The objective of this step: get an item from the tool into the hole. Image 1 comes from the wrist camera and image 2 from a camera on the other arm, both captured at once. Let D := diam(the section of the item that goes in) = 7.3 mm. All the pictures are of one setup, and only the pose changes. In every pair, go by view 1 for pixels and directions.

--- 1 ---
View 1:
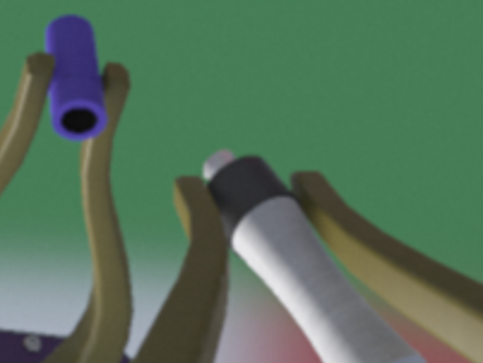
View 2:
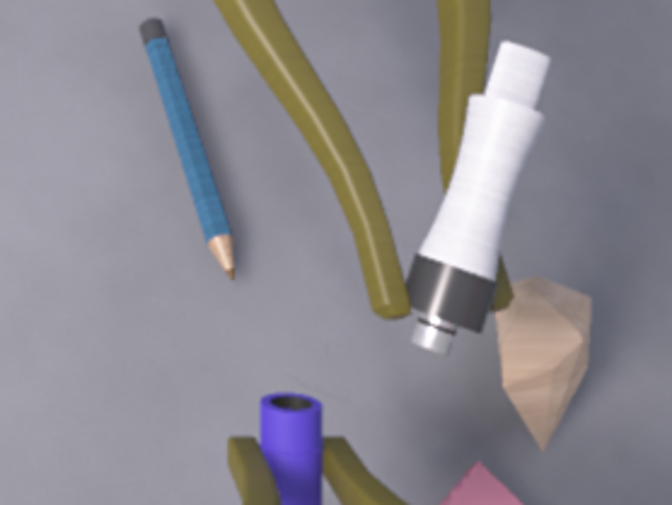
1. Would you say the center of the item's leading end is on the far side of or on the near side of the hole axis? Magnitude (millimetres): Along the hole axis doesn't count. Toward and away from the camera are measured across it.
far side, 8.1 mm
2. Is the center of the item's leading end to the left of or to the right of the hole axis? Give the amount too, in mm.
right, 27.0 mm
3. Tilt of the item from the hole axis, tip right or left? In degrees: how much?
left, 20 degrees
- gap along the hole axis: 9.6 mm

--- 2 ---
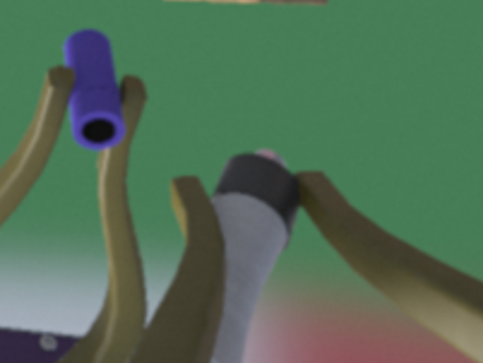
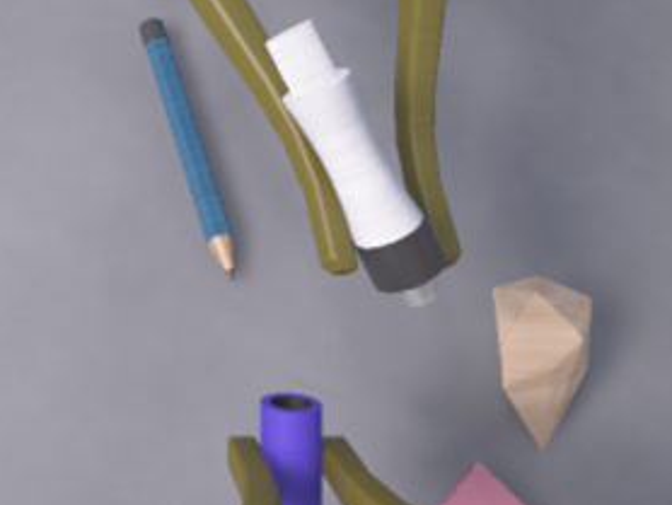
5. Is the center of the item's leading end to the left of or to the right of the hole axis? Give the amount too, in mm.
right, 34.2 mm
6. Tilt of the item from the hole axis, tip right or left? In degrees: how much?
right, 28 degrees
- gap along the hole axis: 16.9 mm

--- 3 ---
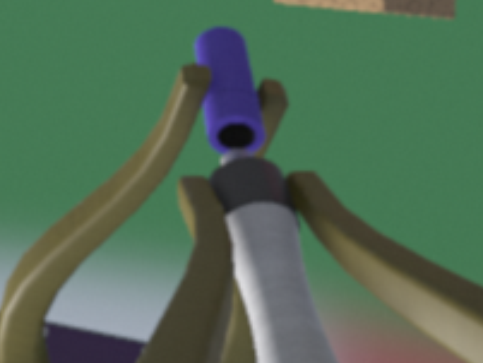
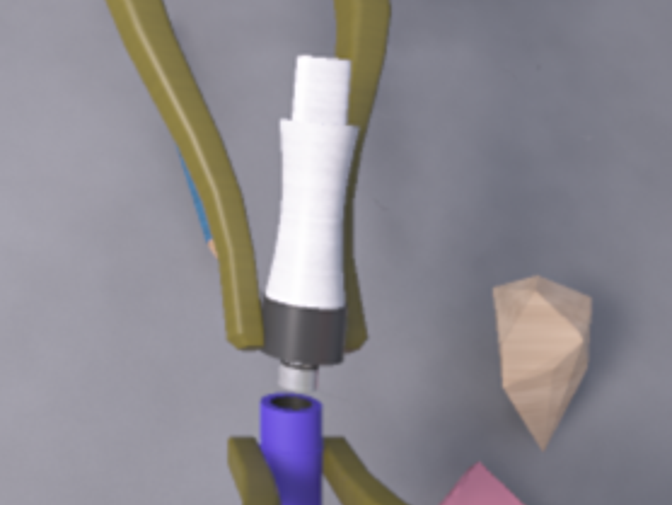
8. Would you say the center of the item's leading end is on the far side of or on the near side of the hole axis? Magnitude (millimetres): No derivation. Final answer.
far side, 2.7 mm
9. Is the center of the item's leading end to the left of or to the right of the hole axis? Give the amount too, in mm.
left, 0.5 mm
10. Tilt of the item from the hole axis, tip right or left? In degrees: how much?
left, 5 degrees
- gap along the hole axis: 3.9 mm

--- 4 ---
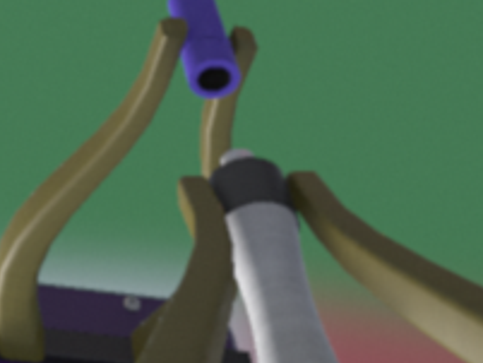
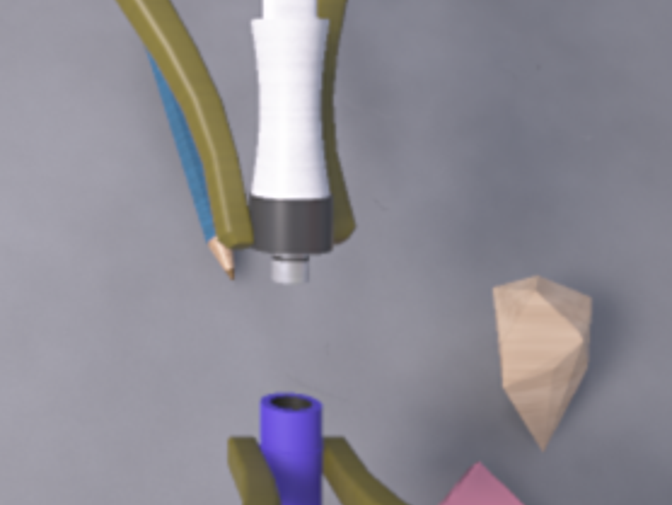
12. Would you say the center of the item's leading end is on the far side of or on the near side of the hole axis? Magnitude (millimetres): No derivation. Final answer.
0.0 mm
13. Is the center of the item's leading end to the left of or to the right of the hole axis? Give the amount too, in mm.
0.0 mm
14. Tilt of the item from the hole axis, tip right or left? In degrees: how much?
0 degrees
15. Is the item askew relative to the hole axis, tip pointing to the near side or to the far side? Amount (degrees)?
0 degrees
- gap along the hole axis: 23.7 mm
